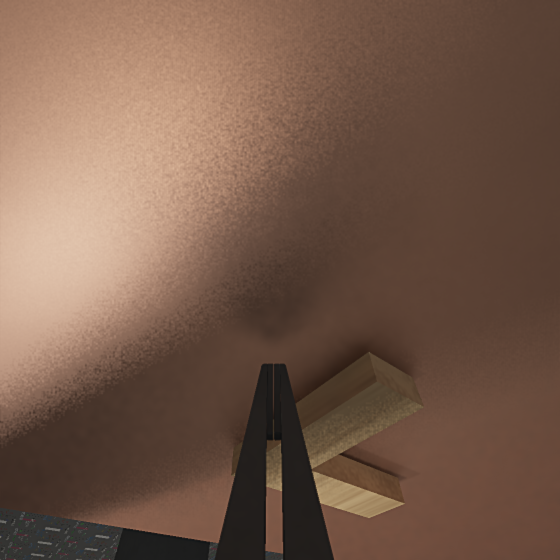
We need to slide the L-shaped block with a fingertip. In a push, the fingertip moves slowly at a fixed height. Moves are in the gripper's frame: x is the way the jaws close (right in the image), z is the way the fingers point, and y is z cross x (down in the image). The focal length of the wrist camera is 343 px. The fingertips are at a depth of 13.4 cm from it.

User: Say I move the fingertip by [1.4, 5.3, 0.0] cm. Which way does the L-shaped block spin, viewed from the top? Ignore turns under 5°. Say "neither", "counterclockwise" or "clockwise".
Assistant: neither

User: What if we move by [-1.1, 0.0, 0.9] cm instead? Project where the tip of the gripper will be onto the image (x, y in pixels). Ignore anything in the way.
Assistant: [247, 349]
